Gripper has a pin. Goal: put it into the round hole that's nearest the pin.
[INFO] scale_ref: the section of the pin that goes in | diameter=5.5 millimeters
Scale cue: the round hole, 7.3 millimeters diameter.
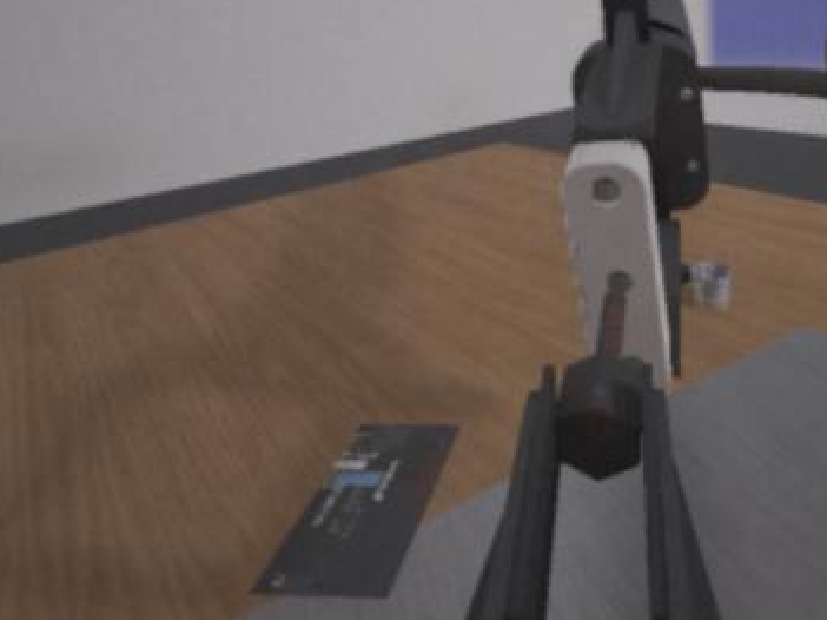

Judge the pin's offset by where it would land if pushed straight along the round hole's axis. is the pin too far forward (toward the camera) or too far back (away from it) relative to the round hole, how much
too far forward, 3.7 mm
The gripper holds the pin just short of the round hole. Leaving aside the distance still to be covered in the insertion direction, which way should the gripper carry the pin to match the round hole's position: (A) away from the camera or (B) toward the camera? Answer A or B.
A
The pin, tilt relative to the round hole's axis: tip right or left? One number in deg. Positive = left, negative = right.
0
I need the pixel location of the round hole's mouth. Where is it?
(619, 283)
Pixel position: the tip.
(615, 298)
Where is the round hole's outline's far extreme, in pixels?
(617, 295)
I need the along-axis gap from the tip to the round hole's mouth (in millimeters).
10.1 mm
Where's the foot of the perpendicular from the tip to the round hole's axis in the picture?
(615, 311)
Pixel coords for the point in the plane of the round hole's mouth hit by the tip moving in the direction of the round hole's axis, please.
(618, 271)
